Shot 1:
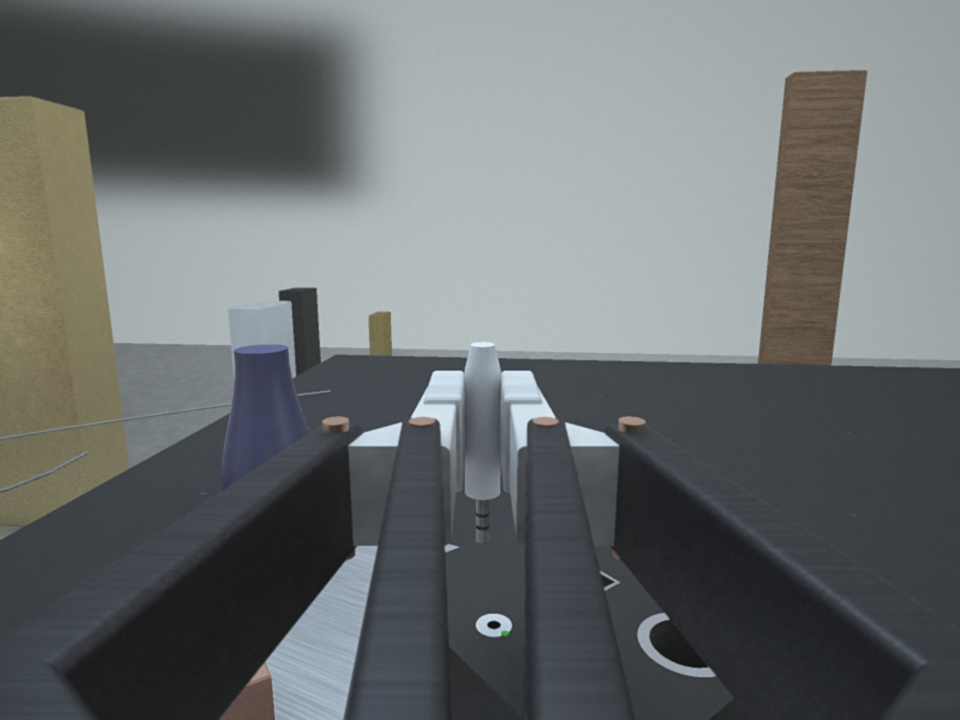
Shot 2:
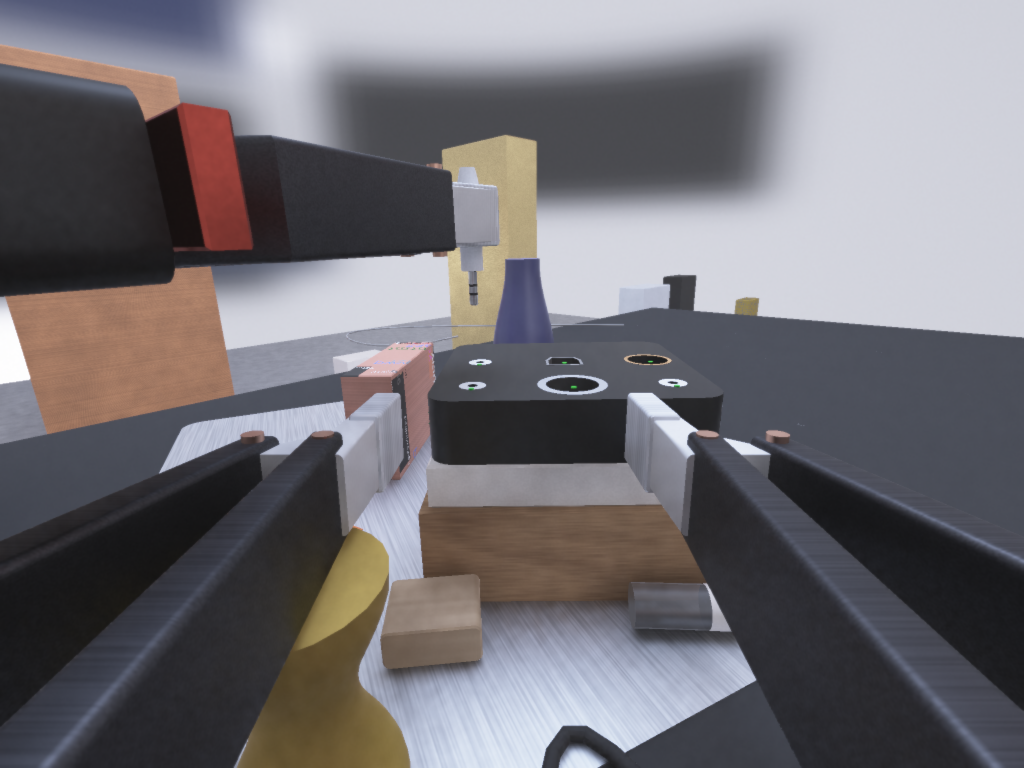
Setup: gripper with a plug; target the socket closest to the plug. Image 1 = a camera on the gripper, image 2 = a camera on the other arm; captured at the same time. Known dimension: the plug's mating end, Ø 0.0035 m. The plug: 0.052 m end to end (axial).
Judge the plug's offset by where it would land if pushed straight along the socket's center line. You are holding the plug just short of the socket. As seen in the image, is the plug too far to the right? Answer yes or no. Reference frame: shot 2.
No
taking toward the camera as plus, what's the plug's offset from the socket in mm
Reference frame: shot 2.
-2.7 mm
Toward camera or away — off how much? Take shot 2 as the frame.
2.7 mm away from the camera.
